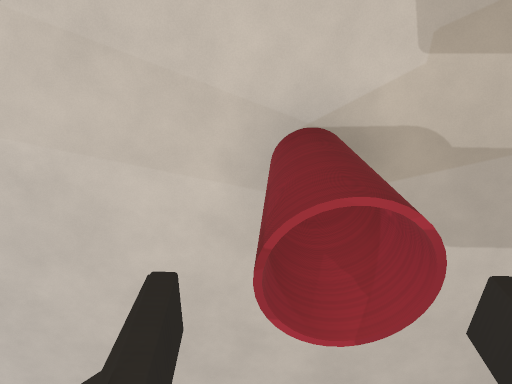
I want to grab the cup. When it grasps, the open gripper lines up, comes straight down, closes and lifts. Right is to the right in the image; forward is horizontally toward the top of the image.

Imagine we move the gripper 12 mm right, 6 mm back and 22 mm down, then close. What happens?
It's held firmly, and lifts cleanly.

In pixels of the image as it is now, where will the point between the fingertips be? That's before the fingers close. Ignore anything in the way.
[347, 273]

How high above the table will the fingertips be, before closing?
109 mm
